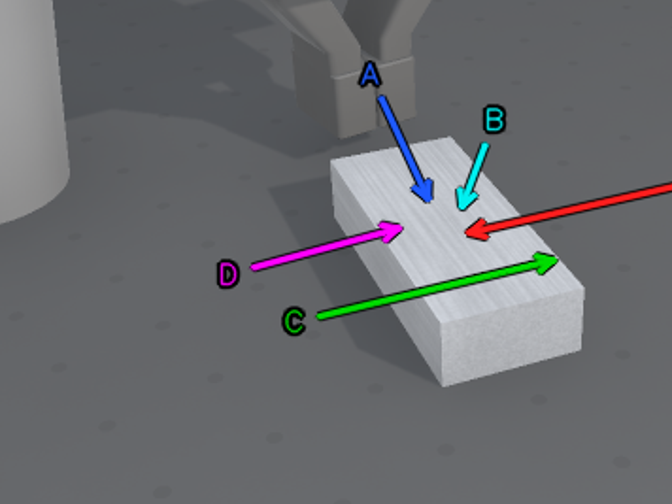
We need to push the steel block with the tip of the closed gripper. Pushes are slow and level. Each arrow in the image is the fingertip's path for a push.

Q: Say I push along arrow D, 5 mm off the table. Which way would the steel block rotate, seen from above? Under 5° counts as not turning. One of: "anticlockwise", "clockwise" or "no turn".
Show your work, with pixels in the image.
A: The push goes from (253, 267) to (398, 228).
In the image, it goes mostly right.
The center of mass is at (446, 248). Projected to the push's height, it's at (447, 258).
The push's line passes above the center of mass.
Pushing right, above the center of mass, turns it clockwise.
Answer: clockwise
